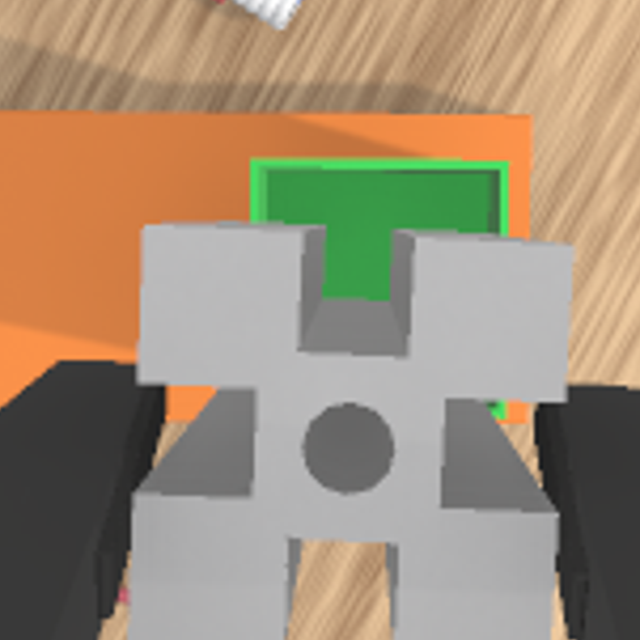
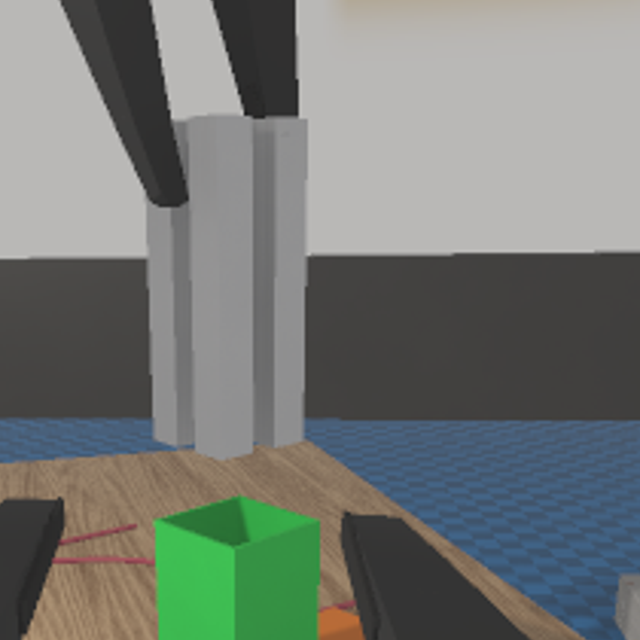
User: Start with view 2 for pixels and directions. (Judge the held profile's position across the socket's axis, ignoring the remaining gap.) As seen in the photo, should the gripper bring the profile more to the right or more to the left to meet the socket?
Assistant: It should bring it more to the right.
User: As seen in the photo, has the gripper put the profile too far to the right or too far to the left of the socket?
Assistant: It has put it too far to the left.
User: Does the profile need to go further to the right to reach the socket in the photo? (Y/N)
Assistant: Y
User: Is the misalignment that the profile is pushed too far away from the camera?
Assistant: Yes
